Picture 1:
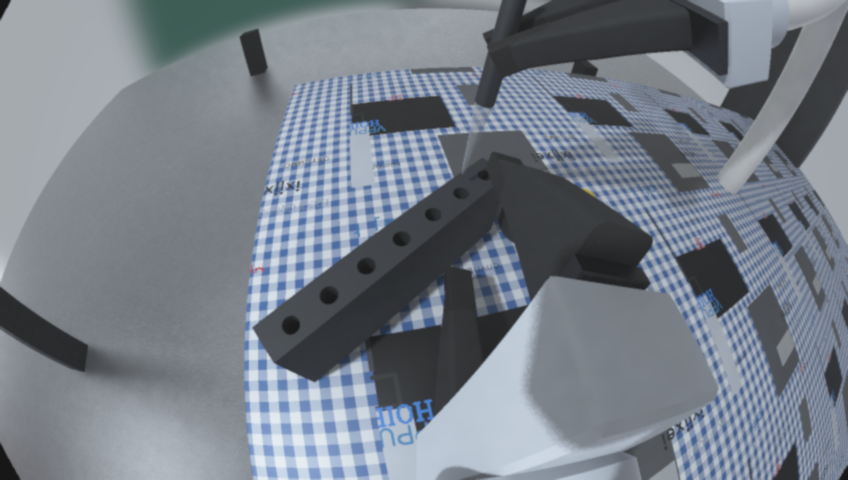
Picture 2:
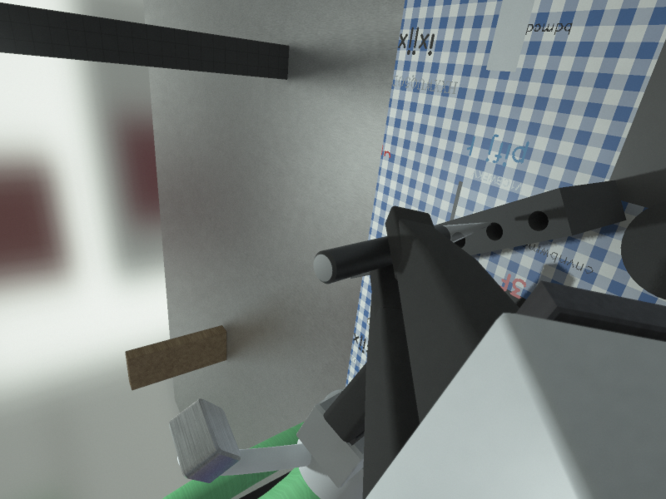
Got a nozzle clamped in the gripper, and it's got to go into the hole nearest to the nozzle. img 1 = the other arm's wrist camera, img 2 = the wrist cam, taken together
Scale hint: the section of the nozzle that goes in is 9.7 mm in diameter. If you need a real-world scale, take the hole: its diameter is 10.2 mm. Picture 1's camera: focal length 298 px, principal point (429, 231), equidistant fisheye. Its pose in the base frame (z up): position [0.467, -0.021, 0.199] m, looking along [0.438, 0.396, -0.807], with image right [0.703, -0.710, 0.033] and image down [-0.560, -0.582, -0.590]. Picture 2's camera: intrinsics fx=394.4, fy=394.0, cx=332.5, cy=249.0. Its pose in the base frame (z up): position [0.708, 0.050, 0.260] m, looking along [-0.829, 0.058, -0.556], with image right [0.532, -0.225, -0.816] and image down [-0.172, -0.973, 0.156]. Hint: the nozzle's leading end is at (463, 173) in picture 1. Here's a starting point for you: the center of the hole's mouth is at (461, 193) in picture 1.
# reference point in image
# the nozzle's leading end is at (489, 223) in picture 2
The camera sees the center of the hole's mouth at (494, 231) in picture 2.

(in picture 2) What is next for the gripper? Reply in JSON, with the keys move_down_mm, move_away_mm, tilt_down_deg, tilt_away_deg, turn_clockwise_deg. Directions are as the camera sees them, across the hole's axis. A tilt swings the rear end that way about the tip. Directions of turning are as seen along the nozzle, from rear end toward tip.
{"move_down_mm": 4.8, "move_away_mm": 5.1, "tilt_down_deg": -2, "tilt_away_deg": 9, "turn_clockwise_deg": 0}
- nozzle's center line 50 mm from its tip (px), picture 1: (484, 101)
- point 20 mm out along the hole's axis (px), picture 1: (464, 169)
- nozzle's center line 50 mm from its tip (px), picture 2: (438, 237)
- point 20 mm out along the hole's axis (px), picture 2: (472, 236)
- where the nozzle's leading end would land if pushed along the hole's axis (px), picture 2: (500, 221)
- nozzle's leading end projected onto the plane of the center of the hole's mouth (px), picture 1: (461, 185)
